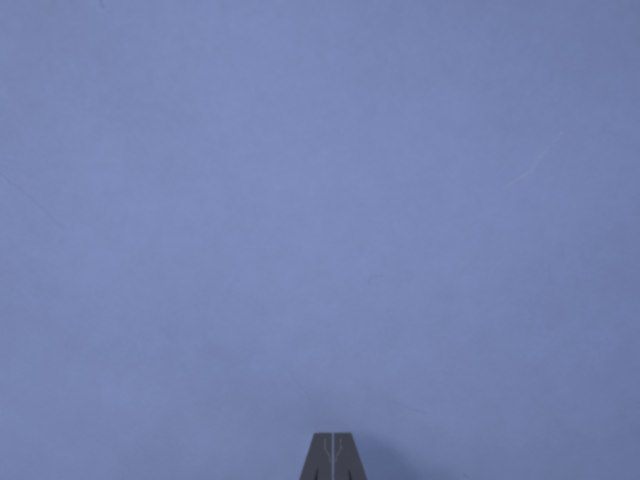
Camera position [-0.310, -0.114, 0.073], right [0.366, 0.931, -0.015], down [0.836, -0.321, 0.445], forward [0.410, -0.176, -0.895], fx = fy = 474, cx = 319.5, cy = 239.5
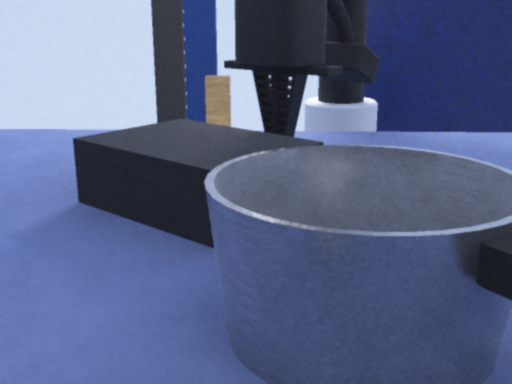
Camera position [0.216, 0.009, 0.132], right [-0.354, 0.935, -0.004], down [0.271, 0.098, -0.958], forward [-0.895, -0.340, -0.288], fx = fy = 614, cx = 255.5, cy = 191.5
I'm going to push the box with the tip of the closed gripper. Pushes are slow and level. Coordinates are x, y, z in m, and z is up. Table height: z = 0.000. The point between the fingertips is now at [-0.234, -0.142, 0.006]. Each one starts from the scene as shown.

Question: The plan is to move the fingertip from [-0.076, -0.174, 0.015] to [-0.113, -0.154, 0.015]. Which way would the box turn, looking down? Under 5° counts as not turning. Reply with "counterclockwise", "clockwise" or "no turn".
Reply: counterclockwise

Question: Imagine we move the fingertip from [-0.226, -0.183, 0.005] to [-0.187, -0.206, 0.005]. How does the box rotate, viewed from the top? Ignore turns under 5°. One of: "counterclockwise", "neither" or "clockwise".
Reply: counterclockwise

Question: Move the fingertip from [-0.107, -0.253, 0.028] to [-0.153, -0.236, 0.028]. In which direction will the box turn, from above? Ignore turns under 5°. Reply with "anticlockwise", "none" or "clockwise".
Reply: clockwise

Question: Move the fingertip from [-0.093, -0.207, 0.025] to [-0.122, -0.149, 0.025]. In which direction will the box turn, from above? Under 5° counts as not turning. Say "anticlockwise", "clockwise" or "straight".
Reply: anticlockwise

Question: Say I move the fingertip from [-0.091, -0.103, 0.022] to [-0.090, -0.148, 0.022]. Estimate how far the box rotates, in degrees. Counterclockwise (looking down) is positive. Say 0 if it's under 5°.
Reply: -17

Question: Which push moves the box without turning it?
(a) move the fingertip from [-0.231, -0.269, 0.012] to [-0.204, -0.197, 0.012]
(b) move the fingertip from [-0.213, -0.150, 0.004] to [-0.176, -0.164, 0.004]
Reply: (b)

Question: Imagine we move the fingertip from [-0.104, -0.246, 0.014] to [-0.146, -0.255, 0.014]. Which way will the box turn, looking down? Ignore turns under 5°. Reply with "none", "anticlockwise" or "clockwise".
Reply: clockwise

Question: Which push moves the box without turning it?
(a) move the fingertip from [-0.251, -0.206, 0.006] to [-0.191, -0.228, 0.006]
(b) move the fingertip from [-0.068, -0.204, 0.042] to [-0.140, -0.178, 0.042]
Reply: (b)
